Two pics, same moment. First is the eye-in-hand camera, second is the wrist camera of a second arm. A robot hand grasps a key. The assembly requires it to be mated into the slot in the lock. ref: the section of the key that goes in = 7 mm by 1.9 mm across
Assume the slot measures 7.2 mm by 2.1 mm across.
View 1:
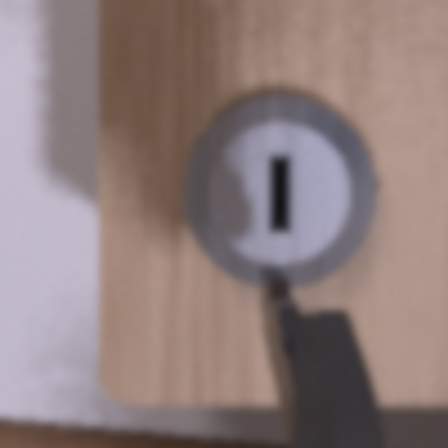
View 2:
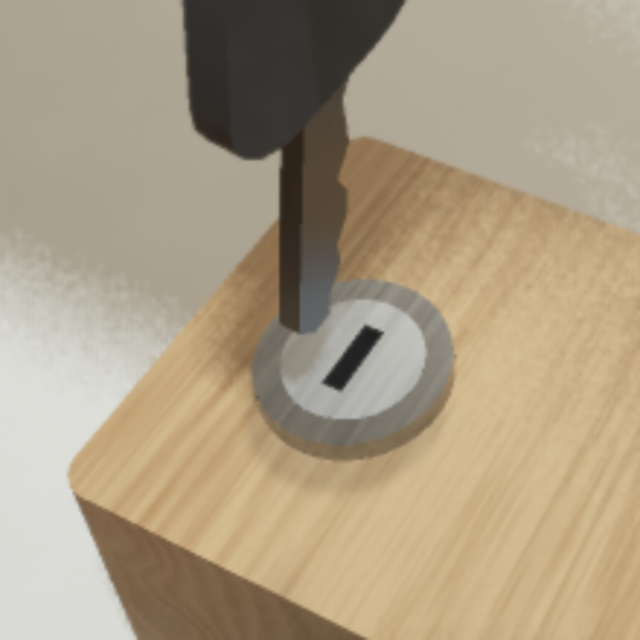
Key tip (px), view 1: [270, 279]
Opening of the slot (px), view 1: [280, 193]
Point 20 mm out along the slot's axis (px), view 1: [263, 279]
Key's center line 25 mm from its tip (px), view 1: [305, 413]
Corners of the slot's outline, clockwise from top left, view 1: [268, 154], [291, 154], [291, 232], [268, 232]
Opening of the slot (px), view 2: [353, 357]
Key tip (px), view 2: [312, 318]
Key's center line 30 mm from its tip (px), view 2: [321, 76]
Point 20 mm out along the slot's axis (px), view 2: [326, 207]
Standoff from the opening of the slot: 10 mm
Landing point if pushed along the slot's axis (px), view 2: [327, 390]
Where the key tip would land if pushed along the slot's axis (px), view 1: [278, 235]
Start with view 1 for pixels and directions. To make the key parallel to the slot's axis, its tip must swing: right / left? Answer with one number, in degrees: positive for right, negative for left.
10
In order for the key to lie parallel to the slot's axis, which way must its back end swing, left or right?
Left
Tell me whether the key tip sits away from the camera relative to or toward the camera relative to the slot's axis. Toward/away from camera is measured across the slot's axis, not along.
Away
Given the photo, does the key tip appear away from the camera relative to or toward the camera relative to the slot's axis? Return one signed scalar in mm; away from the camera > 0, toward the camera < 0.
4
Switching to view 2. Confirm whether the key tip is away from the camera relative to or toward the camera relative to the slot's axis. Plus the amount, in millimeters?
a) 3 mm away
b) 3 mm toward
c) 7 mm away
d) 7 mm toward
b
